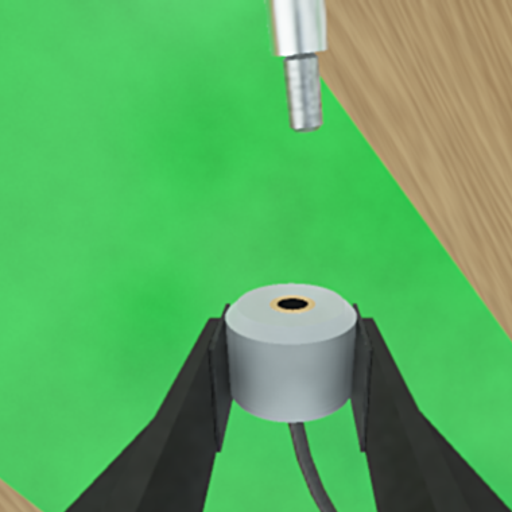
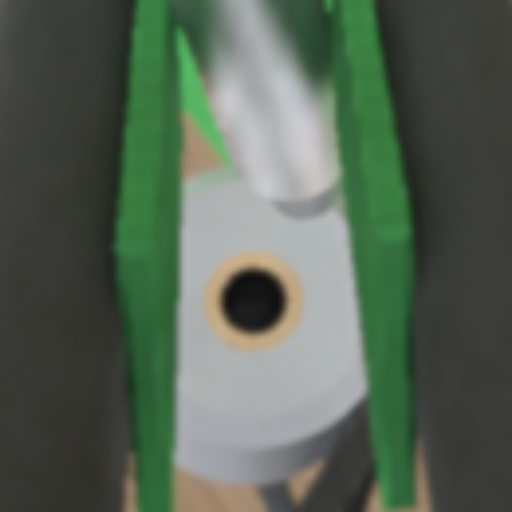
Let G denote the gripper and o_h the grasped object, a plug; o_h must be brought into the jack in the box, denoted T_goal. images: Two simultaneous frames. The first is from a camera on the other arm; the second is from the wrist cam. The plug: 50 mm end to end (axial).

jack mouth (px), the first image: (292, 304)
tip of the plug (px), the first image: (306, 130)
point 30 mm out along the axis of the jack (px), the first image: (292, 129)
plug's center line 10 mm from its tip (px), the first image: (300, 60)
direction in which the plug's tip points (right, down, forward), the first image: [0.10, 0.85, 0.51]
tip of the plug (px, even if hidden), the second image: (305, 186)
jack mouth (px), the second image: (253, 300)
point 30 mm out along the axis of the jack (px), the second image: (263, 190)
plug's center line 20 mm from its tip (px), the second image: (278, 94)
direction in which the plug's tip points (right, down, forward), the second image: [0.06, 0.48, 0.87]
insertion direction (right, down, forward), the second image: [-0.07, 0.49, 0.87]
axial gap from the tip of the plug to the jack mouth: 29.7 mm
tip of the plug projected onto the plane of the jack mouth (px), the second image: (289, 295)
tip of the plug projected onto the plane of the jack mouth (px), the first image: (304, 299)
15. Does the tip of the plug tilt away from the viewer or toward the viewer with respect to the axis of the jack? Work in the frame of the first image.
away
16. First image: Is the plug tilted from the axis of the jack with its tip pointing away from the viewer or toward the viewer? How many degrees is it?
4.8 degrees away
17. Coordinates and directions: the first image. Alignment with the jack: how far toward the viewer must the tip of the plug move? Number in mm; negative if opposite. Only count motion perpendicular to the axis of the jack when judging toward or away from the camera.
2.1
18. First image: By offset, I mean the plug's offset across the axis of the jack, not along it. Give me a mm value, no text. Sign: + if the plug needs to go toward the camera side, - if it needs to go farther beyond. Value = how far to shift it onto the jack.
2.1
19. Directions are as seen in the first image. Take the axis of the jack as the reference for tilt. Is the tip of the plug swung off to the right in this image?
Yes.
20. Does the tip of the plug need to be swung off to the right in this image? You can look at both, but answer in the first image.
No.
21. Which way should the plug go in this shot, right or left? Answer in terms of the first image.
It should go left.
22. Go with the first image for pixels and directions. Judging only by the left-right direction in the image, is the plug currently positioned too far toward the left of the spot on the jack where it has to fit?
No
